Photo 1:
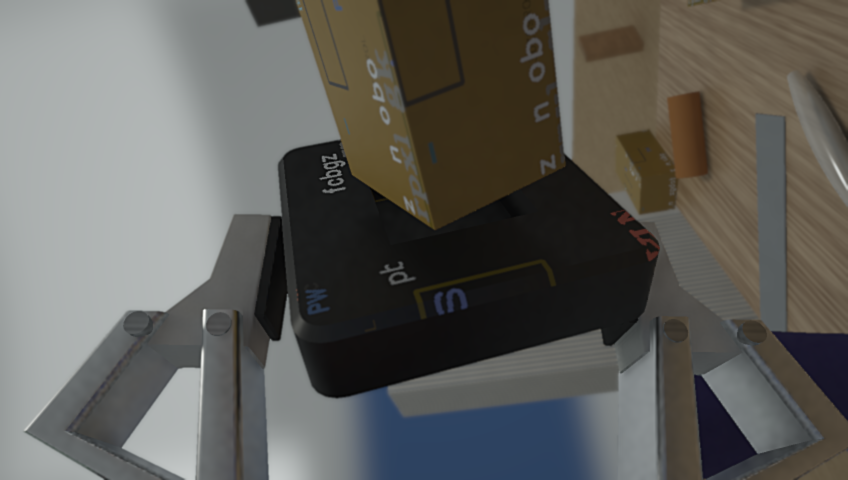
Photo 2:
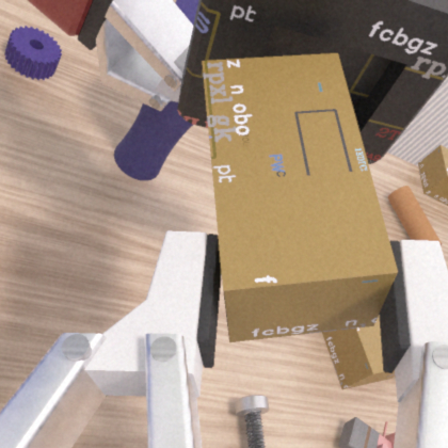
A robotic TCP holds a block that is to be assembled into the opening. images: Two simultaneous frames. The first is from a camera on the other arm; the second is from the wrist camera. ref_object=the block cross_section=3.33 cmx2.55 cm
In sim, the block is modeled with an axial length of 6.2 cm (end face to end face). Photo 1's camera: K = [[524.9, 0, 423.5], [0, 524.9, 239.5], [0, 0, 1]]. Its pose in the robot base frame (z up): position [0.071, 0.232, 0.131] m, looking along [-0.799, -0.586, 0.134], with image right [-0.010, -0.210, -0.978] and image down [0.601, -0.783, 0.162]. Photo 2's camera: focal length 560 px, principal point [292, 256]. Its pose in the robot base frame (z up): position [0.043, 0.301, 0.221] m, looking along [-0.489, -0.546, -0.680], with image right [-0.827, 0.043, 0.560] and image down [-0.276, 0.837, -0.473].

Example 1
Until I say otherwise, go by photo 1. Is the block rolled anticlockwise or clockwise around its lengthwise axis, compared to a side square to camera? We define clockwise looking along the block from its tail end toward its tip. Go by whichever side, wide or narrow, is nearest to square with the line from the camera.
Anticlockwise
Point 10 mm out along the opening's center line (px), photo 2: [322, 112]
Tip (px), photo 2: [270, 96]
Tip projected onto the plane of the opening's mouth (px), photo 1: [451, 221]
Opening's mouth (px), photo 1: [438, 181]

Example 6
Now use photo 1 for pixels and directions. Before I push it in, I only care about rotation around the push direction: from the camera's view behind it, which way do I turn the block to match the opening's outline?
Clockwise

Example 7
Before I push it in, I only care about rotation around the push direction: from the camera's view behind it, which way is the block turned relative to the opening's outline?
Counterclockwise
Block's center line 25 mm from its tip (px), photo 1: [416, 29]

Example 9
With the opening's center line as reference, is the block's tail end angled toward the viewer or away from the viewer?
Away

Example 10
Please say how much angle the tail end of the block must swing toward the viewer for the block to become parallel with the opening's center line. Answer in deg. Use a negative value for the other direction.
+6

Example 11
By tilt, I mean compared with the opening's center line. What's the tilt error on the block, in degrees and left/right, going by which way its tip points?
8° right

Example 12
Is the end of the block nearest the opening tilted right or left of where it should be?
right
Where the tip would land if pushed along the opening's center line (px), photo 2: [271, 65]
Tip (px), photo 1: [448, 171]
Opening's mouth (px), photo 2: [322, 84]
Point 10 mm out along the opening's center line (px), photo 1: [435, 139]
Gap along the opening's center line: 11.0 mm

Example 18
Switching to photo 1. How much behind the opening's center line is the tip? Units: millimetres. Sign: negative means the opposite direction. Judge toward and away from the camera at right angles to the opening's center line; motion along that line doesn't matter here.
-15.5

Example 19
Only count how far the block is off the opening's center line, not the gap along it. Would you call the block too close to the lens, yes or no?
Yes

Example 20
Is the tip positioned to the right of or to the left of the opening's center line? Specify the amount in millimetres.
Right, 2.1 mm
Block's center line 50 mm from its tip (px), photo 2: [298, 258]

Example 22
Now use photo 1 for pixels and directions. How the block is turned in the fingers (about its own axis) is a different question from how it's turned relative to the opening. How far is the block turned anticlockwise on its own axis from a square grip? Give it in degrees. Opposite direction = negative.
0

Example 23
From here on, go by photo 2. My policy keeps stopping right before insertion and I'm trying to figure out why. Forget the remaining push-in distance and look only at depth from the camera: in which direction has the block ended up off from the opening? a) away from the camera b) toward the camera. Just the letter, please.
b
